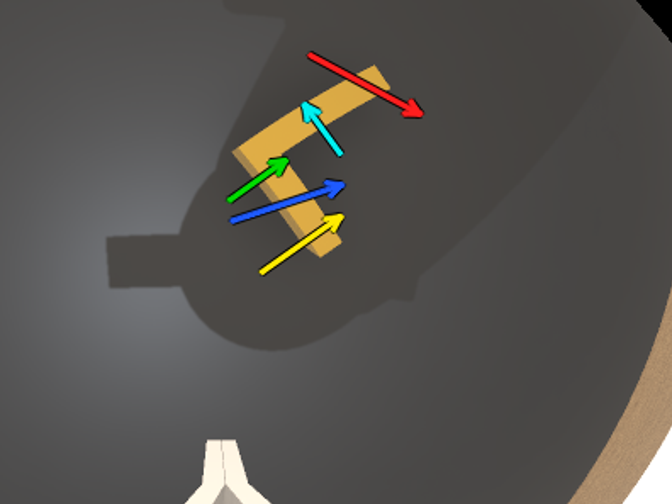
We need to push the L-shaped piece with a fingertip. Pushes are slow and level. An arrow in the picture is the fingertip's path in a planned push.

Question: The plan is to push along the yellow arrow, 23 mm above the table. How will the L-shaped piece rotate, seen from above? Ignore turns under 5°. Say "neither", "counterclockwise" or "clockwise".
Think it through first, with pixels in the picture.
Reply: The push goes from (262, 272) to (340, 216).
In the picture, it goes mostly right.
The center of mass is at (303, 150). Projected to the push's height, it's at (308, 149).
The push's line passes below the center of mass.
Pushing right, below the center of mass, turns it counterclockwise.
Answer: counterclockwise
